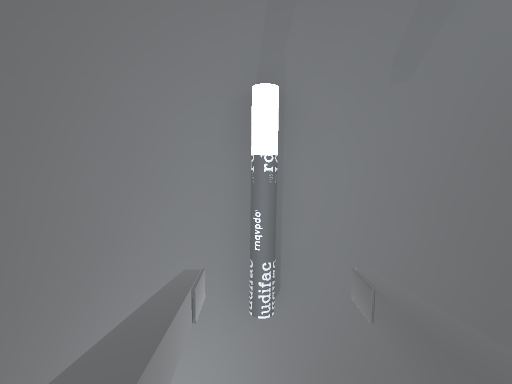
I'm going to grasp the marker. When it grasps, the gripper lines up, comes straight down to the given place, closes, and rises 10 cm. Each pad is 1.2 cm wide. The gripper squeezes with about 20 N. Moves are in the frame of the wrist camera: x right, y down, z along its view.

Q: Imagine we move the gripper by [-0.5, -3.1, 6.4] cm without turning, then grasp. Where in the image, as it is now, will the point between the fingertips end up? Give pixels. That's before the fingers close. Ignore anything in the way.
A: [261, 201]

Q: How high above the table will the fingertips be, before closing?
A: 0.3 cm

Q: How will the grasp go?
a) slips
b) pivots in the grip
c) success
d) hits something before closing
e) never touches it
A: c

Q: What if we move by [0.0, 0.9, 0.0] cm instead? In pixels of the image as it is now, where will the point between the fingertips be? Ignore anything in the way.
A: [278, 305]

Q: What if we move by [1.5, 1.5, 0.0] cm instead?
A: [316, 319]
